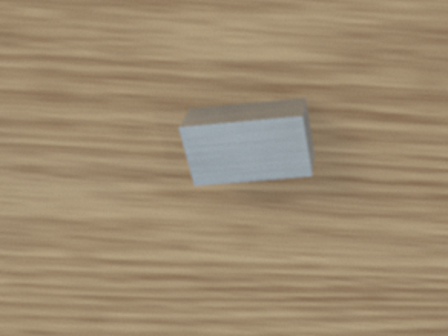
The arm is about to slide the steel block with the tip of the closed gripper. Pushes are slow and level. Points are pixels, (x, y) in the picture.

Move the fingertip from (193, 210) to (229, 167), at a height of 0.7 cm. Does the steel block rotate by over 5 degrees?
Yes.
